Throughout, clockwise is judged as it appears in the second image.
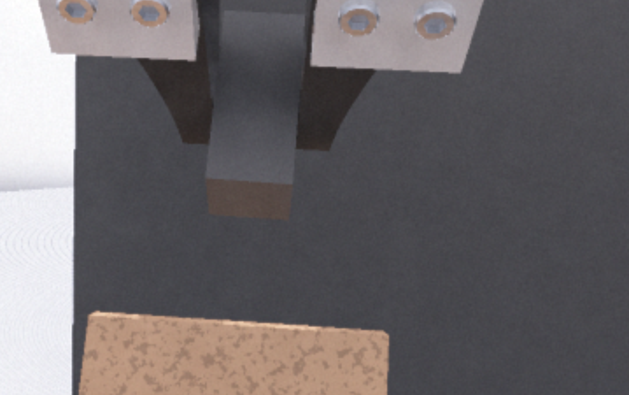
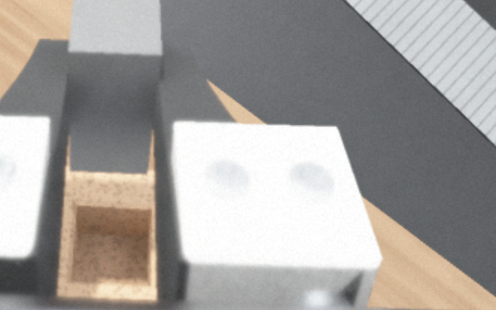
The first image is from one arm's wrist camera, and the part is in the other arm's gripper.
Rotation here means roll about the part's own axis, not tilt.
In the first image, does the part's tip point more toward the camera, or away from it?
Toward
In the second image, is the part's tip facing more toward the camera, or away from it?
Away
